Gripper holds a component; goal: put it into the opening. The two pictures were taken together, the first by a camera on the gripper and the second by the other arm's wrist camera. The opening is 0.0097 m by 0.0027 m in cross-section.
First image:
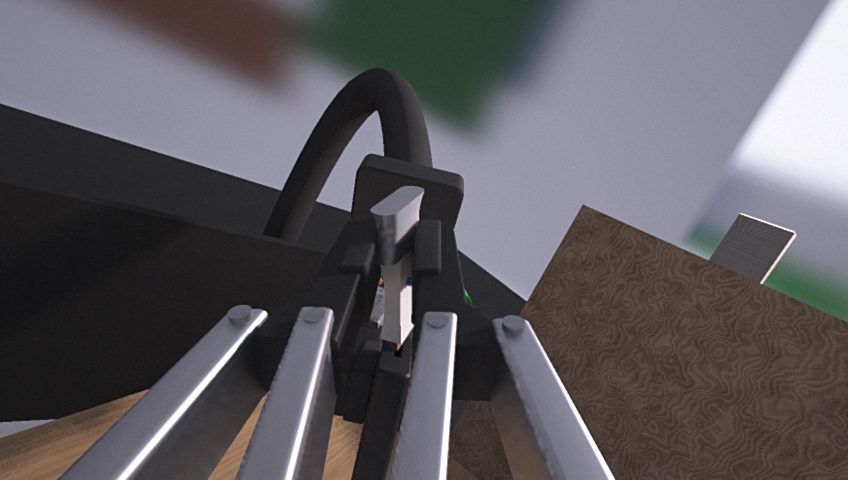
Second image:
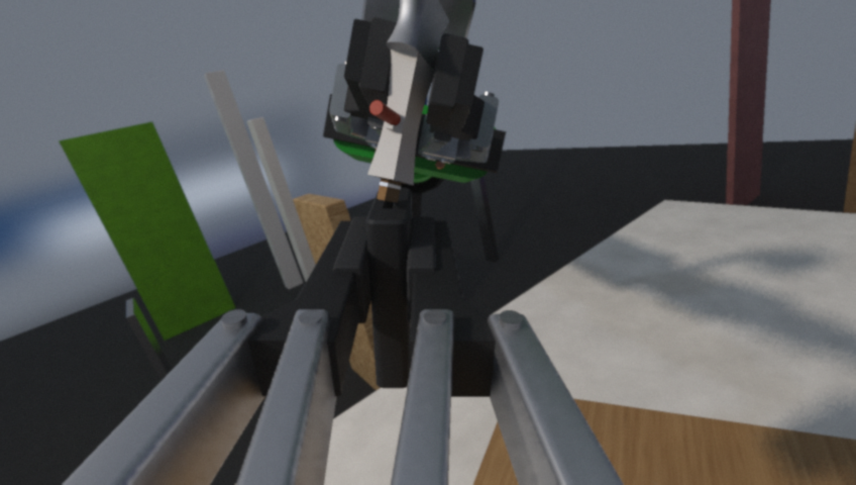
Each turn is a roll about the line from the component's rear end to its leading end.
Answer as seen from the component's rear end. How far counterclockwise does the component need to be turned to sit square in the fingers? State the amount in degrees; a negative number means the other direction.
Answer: 20.2

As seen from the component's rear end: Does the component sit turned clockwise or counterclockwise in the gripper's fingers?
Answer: Clockwise

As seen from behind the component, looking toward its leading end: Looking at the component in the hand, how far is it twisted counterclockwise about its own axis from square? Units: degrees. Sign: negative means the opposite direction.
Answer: -20.2
